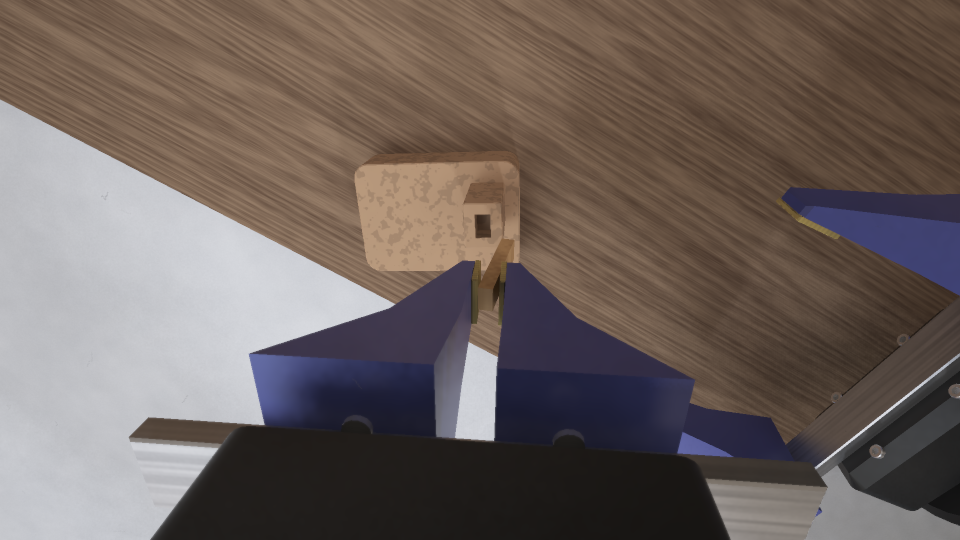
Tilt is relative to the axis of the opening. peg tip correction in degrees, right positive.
-9
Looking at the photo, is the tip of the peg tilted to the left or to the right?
To the right.
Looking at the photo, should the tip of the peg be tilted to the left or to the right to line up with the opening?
To the left.
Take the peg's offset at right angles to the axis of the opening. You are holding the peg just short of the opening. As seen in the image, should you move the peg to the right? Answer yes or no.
No
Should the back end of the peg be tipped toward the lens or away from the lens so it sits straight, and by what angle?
Toward the lens, 6°
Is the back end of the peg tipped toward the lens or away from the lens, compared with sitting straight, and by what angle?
Away from the lens, 6°
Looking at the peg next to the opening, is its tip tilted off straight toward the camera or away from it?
Its tip is tilted off toward the camera.
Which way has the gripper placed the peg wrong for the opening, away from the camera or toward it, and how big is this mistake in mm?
Away from the camera, 4.7 mm.
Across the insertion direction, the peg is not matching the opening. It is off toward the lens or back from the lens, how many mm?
Back from the lens, 4.7 mm.
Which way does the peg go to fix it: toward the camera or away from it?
Toward the camera, 4.7 mm.
